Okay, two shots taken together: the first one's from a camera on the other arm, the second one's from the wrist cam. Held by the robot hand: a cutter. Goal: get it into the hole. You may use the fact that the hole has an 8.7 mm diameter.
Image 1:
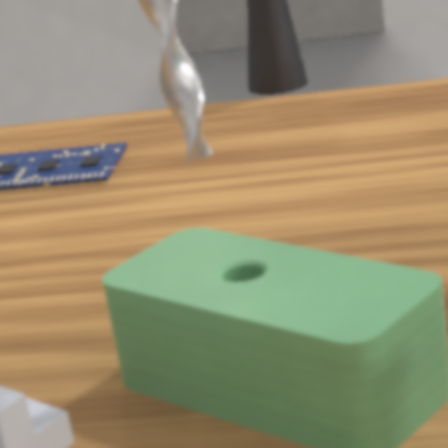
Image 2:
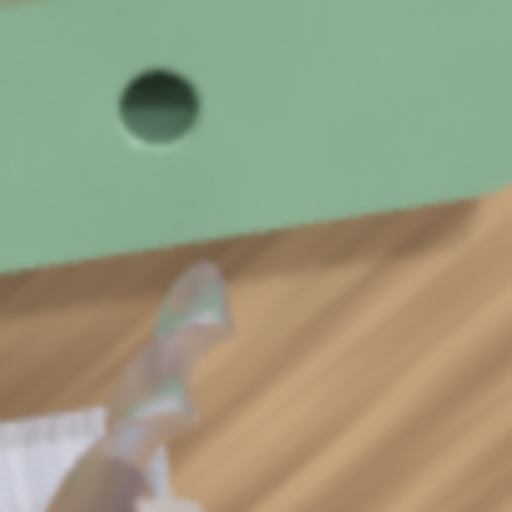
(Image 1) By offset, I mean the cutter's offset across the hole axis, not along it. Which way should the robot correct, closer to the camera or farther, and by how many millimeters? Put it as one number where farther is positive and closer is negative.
+8.3 mm
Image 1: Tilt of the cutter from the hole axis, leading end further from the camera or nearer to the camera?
Nearer
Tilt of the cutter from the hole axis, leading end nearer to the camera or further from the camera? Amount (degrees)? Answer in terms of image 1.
Nearer, 15°
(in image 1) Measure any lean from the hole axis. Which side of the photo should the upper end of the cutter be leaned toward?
The right.
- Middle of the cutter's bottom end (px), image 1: (199, 157)
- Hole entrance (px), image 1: (242, 271)
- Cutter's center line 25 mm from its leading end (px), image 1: (164, 24)
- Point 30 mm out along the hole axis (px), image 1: (221, 128)
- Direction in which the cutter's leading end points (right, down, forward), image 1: [0.25, 0.96, 0.13]
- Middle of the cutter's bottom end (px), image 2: (211, 296)
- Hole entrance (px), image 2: (159, 110)
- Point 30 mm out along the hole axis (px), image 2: (174, 221)
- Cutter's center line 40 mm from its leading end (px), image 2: (111, 493)
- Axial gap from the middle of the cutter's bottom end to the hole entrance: 27.8 mm
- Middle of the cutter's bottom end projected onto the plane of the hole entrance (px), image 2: (192, 184)
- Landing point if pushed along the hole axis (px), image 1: (221, 292)
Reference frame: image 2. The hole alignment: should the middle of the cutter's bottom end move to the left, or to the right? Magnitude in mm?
Left, 2.3 mm
